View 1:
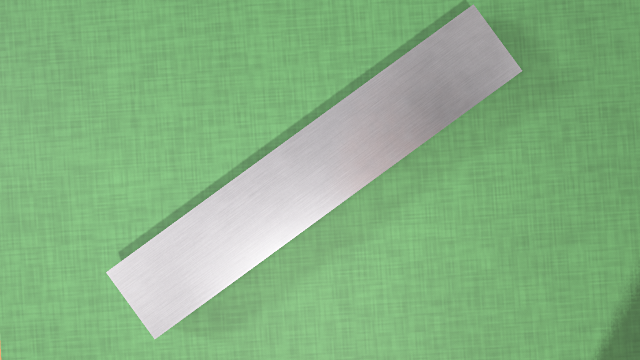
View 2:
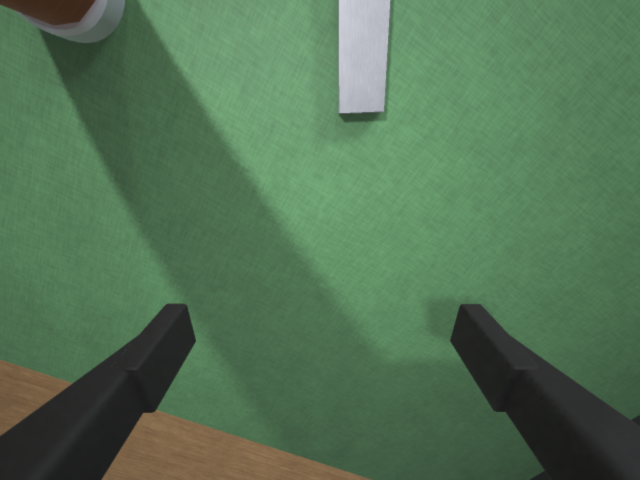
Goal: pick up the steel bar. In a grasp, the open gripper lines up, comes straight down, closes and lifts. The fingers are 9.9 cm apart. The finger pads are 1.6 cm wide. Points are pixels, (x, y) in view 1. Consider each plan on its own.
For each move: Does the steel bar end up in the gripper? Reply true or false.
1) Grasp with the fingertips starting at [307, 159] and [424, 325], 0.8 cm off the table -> false
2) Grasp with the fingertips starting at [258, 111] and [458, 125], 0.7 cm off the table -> false
